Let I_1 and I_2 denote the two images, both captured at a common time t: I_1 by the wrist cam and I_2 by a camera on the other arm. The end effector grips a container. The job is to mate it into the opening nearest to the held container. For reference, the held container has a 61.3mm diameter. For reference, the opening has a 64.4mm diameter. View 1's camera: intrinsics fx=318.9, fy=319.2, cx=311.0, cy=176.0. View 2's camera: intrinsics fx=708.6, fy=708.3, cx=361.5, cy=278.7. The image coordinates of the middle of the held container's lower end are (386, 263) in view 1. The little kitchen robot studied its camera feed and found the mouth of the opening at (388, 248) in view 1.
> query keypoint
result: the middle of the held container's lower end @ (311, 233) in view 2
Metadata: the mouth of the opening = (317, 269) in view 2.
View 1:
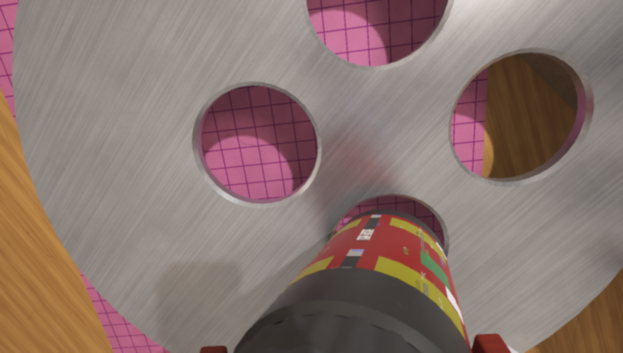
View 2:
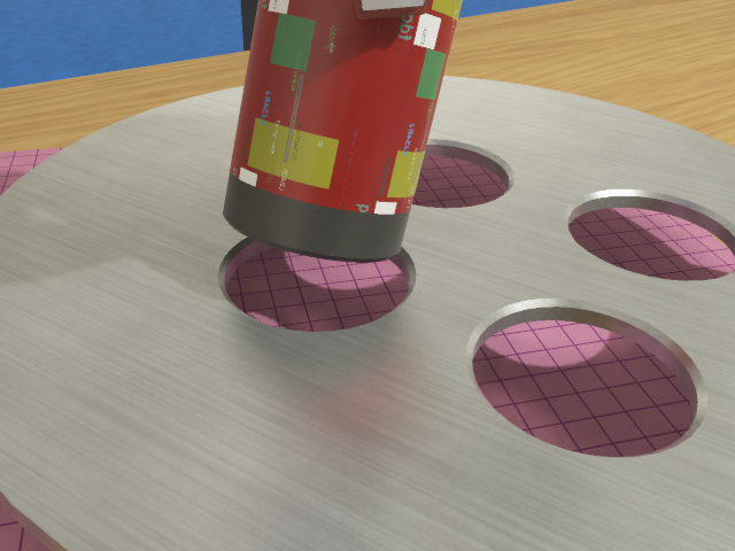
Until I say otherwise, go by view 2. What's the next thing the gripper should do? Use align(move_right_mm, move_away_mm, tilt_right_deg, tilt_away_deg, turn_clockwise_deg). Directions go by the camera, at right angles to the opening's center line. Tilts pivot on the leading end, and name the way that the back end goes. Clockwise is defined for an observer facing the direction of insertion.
align(1.9, -3.3, -12, -17, 0)

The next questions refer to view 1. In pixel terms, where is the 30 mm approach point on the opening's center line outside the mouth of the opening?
(399, 282)

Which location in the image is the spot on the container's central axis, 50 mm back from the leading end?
(375, 308)

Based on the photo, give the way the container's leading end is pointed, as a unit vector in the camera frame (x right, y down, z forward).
[0.31, -0.09, 0.95]

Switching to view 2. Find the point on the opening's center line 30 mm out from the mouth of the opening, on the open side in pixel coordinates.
(316, 192)

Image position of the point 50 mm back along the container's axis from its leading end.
(342, 85)

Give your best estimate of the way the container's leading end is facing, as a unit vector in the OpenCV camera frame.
[-0.22, 0.93, 0.28]

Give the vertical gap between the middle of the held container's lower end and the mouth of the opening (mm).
12.5 mm

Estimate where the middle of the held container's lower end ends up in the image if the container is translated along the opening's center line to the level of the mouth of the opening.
(312, 264)

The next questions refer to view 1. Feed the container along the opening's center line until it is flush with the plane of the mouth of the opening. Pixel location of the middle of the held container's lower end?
(382, 251)
